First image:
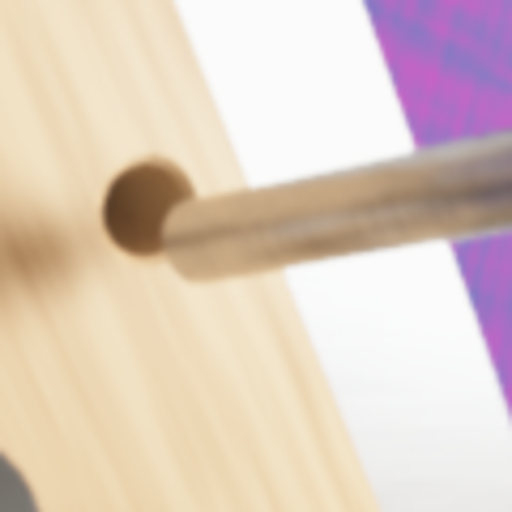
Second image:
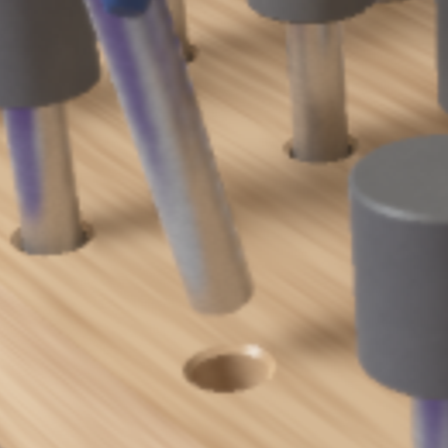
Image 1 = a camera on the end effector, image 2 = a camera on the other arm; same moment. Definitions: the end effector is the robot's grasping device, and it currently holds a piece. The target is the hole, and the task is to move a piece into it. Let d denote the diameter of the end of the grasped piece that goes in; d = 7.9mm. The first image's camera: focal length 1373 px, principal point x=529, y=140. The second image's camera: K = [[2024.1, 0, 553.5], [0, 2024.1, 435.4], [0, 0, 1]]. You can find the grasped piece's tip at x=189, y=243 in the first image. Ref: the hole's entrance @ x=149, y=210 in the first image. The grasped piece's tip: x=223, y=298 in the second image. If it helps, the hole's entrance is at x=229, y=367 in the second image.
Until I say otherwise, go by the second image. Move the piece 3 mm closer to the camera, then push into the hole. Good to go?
Not yet. Swing the piece's rear end 10 deg right and 11 deg farther from the camera, pivoting on its tip. Then make that move, and slide it straight in.
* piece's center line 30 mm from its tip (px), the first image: x=440, y=193
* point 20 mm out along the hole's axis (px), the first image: x=266, y=218
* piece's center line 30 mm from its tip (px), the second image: x=155, y=91
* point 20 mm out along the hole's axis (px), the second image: x=215, y=216
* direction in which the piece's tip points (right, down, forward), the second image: [0.12, 0.69, 0.72]
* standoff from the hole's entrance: 8 mm
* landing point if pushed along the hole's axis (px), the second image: x=228, y=355
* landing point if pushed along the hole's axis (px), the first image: x=147, y=239
